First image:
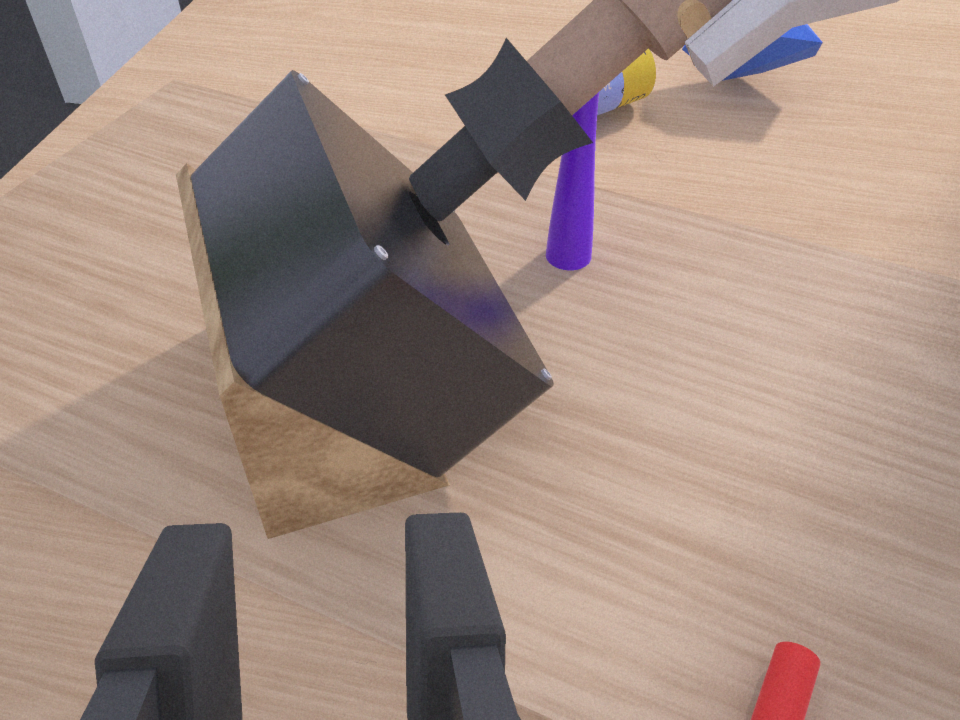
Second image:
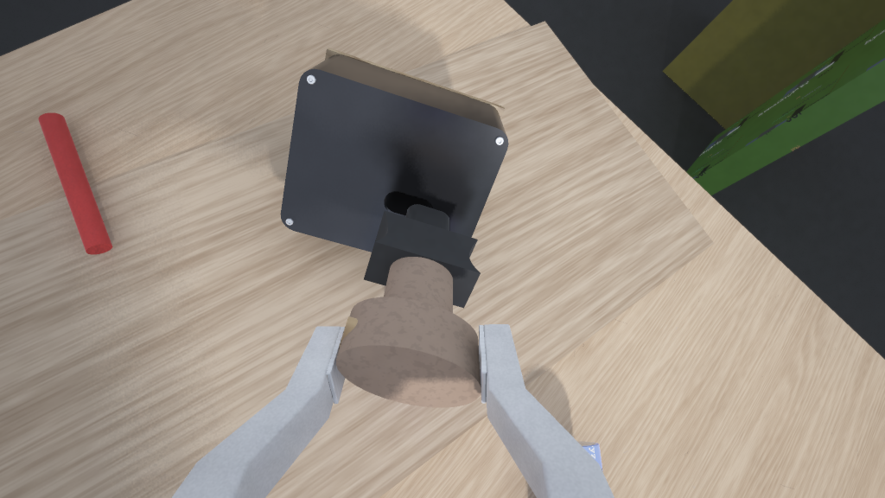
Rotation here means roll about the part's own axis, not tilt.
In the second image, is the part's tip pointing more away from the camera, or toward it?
Away
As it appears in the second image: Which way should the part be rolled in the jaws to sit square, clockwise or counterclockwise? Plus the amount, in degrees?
21° counterclockwise
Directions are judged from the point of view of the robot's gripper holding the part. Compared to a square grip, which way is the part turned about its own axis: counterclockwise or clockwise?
Clockwise
